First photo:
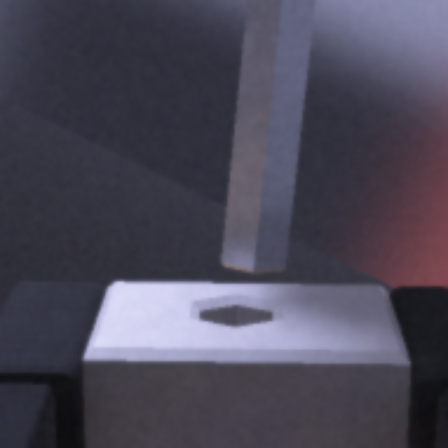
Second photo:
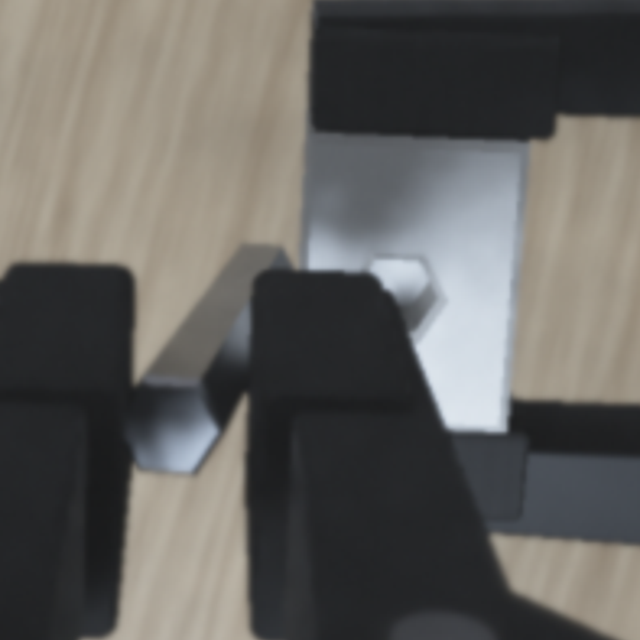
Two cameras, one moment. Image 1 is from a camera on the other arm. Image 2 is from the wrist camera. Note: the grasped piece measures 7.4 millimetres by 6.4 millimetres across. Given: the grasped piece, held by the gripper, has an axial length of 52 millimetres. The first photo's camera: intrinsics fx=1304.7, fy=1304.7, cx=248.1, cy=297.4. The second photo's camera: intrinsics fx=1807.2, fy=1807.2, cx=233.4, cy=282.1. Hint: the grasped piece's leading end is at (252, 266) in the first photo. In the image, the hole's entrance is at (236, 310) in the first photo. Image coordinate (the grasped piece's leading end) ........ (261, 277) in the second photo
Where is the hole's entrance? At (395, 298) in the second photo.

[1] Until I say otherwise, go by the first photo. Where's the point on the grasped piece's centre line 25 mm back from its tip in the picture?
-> (279, 15)
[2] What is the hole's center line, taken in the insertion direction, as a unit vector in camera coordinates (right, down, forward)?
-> [-0.01, 0.95, 0.31]
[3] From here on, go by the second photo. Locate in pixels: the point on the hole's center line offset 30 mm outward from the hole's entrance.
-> (410, 412)
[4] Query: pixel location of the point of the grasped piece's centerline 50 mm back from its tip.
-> (173, 419)
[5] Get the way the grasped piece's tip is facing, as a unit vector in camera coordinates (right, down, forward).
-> [0.13, -0.19, 0.97]
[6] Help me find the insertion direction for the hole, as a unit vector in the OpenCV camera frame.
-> [0.05, -0.28, 0.96]
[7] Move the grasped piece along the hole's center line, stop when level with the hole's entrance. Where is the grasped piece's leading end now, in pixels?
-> (261, 276)
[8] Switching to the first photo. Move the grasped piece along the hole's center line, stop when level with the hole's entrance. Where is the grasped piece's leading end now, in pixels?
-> (252, 271)
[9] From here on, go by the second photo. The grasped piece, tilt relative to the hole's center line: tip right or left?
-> right
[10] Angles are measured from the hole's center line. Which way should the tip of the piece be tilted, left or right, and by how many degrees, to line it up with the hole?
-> Left, 5 degrees
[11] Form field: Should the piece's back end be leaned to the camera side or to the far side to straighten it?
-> The back end should be leaned 5° to the far side.
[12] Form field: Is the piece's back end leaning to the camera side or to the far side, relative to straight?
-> The back end leans 5° to the camera side.
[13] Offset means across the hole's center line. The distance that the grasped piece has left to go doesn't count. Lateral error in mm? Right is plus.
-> -12.3 mm
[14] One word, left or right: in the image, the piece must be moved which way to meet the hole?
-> right
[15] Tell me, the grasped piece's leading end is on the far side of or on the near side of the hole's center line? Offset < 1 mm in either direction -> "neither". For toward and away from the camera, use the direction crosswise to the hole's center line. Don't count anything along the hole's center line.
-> near side
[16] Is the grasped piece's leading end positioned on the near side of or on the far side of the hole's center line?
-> near side
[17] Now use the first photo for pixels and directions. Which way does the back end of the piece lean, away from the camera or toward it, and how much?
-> Away from the camera, 5 degrees.
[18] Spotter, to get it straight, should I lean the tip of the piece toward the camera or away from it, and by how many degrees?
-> Away from the camera, 5°
